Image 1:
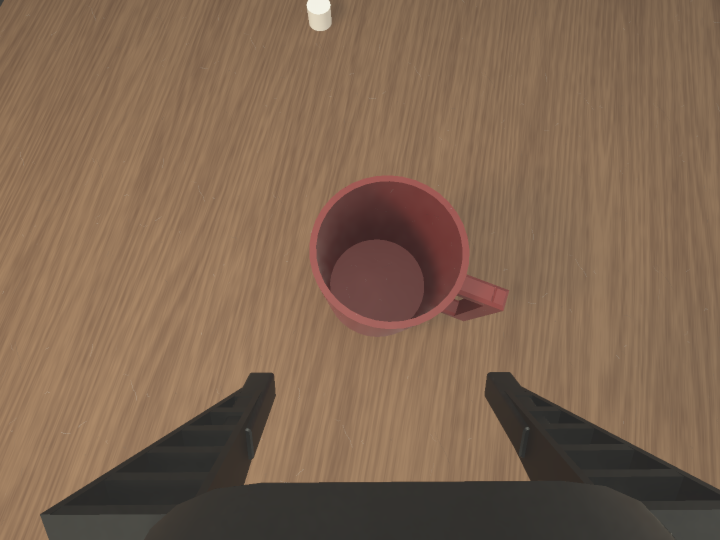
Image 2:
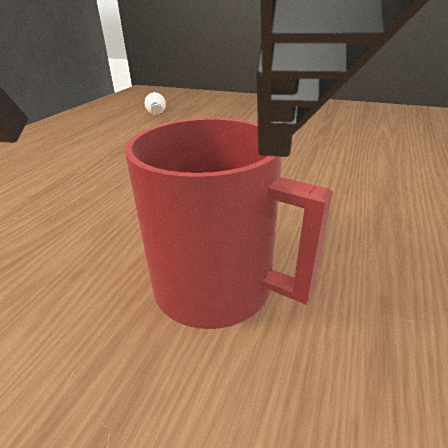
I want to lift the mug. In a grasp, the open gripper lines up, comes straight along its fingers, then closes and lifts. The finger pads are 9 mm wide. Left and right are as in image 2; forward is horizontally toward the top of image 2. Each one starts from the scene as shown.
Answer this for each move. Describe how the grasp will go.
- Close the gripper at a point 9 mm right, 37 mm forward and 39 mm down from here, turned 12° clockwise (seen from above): It slips out as the fingers close.
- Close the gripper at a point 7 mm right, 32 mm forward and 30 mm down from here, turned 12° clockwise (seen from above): It slips out as the fingers close.
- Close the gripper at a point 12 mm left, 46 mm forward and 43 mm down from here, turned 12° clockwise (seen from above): A finger hits the mug on the way in.
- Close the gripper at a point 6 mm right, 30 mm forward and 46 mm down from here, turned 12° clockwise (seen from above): It slips out as the fingers close.
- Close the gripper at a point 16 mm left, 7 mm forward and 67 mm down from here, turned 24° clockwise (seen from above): The fingers miss it, and close on air.
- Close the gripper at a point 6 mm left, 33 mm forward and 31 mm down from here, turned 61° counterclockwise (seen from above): It's held firmly, and lifts cleanly.
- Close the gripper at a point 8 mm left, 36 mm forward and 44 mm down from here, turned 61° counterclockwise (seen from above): It's held firmly, and lifts cleanly.
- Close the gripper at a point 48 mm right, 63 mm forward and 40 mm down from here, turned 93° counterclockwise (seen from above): It's held firmly, and lifts cleanly.
